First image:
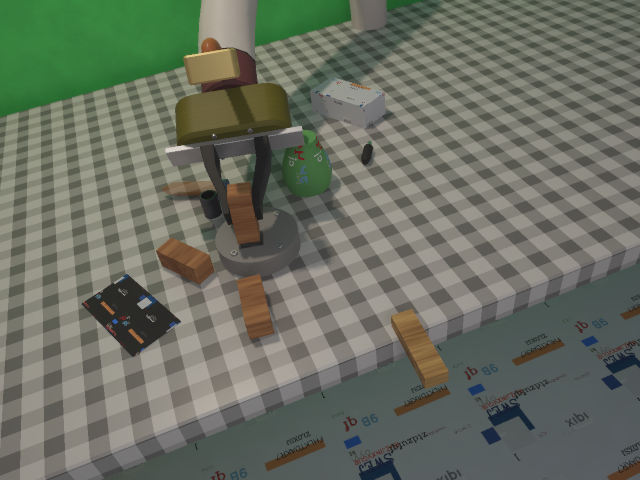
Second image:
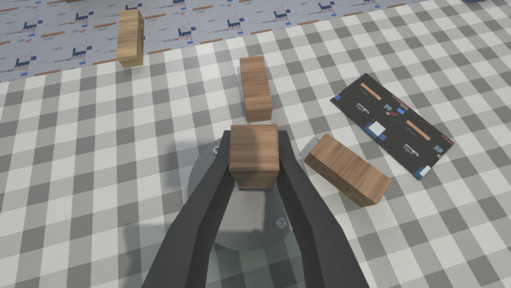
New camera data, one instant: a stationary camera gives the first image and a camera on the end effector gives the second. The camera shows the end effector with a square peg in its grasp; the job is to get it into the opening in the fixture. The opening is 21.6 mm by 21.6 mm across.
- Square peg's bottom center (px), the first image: (248, 236)
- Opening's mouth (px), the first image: (251, 238)
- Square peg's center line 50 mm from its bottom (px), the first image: (239, 193)
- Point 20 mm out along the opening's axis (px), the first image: (247, 223)
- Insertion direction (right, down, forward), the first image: [0.13, 0.74, 0.67]
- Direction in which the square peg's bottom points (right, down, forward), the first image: [0.10, 0.77, 0.63]
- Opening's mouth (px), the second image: (254, 174)
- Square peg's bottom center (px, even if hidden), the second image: (257, 172)
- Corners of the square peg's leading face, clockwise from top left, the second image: (243, 159), (270, 159), (271, 187), (242, 187)
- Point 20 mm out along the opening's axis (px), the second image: (254, 166)
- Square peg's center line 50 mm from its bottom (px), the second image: (254, 149)
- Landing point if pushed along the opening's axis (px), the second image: (257, 174)
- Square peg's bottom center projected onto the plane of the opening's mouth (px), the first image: (249, 239)
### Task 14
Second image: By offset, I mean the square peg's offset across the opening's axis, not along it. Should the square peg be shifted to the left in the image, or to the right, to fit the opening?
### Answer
It should be shifted to the left.
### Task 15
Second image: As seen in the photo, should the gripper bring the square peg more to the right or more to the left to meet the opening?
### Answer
It should bring it more to the left.
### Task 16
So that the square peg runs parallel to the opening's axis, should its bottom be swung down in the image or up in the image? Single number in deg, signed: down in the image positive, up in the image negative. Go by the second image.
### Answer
+2.3
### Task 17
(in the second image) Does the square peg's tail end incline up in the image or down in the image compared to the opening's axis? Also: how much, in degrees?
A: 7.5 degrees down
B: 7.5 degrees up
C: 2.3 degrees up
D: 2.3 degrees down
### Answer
D
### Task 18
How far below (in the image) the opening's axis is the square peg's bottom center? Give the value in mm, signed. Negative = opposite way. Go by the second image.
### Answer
-0.1
